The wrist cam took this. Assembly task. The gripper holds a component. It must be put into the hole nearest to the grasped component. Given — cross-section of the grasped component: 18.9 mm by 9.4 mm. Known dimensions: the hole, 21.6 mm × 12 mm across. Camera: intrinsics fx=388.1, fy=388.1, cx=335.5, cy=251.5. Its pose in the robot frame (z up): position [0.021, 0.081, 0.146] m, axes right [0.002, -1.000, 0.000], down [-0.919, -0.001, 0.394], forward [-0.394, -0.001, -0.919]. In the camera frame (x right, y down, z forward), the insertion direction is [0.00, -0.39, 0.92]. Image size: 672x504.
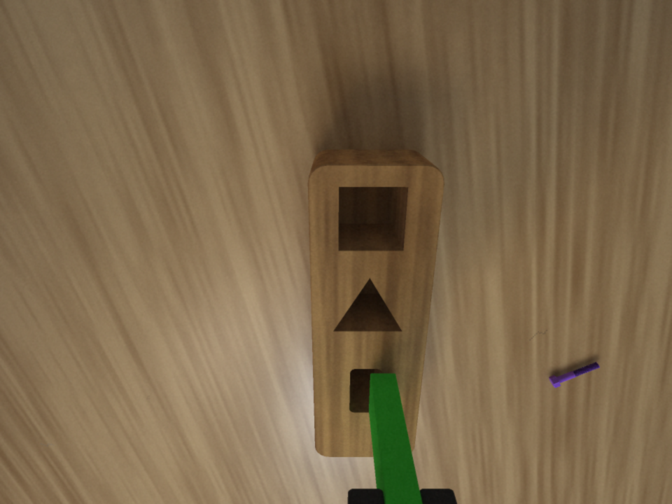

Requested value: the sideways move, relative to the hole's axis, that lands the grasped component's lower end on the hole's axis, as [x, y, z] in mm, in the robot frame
[-1.2, 6.1, 0.0]
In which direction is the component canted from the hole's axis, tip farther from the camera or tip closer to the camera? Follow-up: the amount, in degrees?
0 degrees
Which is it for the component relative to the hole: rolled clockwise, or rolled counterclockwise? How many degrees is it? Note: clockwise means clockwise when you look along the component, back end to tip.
0 degrees
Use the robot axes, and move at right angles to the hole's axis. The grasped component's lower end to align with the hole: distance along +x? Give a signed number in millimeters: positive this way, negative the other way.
-1.2
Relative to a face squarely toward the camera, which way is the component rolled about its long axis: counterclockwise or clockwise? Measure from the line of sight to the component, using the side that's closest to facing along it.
Clockwise
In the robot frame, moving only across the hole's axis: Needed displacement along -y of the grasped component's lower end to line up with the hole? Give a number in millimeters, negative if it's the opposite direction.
-6.1
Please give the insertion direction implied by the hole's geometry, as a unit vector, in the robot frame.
[0.00, 0.00, -1.00]
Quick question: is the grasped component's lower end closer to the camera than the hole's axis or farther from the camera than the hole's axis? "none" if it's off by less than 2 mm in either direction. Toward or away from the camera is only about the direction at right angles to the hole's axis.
none
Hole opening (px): (365, 391)
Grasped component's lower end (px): (381, 393)
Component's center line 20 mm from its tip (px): (388, 437)
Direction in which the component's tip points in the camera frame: [0.00, -0.39, 0.92]
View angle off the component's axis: 44 degrees
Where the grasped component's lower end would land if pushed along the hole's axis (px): (381, 388)
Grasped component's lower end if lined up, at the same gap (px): (365, 395)
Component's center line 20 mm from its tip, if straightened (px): (388, 437)
